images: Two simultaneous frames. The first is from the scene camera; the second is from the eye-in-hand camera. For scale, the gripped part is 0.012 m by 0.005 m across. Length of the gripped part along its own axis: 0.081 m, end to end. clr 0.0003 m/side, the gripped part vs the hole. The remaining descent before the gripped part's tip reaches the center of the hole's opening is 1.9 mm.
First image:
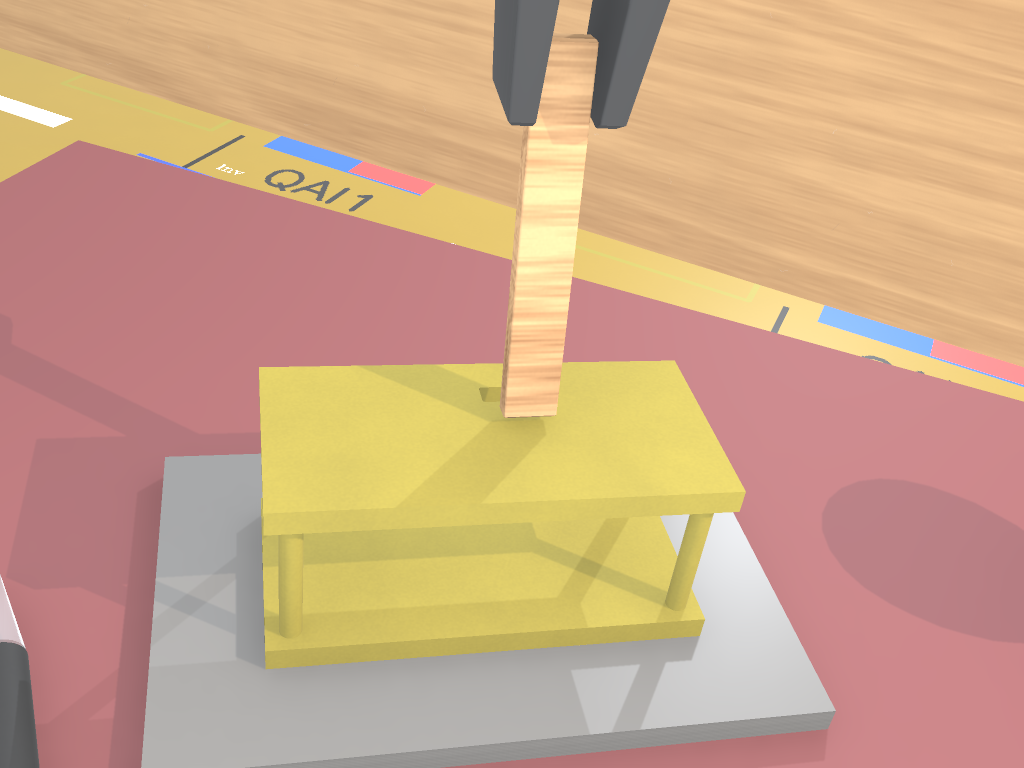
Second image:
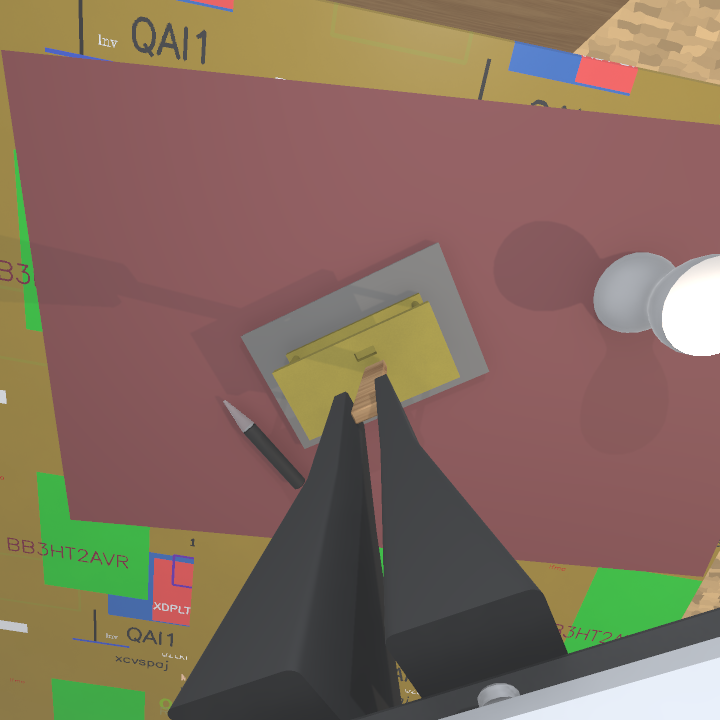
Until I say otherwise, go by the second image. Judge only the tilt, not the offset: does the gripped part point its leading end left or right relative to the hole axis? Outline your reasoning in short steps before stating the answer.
Leading end at (376, 367)
50 mm back along its center line: (371, 390)
If it were straight, that would be at (378, 400)
The difference has a component of 6.7 px left
At about 2.21 px/mm, that's 6.7 / 2.21 = 3.0 mm
Its tail end leans asin(3.0 / 50) = 3° that way, so its leading end points right
Answer: right
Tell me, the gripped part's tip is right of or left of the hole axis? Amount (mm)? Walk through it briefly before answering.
Leading end at (376, 367), hole at (365, 353)
Gap along the axis ≈ 1.9 mm
Pushed straight in, it lands at (376, 366)
Its miss has a component of 10.2 px right
Scale that way ≈ 1.72 px/mm
Offset = 10.2 / 1.72 = 5.9 mm
Answer: 5.9 mm right
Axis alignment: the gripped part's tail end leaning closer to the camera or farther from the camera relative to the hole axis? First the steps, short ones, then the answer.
Leading end at (376, 367)
50 mm back along its center line: (371, 390)
If it were straight, that would be at (378, 400)
The difference has a component of 10.3 px closer to the camera
At about 2.06 px/mm, that's 10.3 / 2.06 = 5.0 mm
Its tail end leans asin(5.0 / 50) = 6° that way, so its leading end points farther from the camera
Answer: closer
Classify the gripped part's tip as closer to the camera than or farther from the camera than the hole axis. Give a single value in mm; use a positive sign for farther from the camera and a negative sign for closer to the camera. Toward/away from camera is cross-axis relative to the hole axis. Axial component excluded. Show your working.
The second image: leading end at (376, 367), hole at (365, 353)
The first image: leading end at (527, 412), hole at (507, 394)
Let g be the gap along the axis, d the offset away from the second image's camera, and s the offset to the right in the second image
s ≈ 5.9 mm
In the second image it looks 7.8 mm out along the axis: 0.27 g + 0.96 d - 0.05 s = 7.8
In the first image it looks -3.4 mm out along the axis: 0.81 g - 0.58 d - 0.07 s = -3.4
Solving: g = 2.0 mm, d = 7.9 mm
Answer: 7.9
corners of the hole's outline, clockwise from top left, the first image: (478, 387), (531, 386), (536, 400), (482, 402)
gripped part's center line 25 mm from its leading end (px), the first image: (537, 310)
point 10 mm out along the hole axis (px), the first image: (512, 358)
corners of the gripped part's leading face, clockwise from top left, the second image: (366, 367), (383, 360), (386, 366), (369, 374)
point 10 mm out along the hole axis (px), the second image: (365, 358)
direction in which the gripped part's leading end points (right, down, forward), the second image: [0.08, -0.19, 0.98]
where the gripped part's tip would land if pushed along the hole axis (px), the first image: (526, 419)
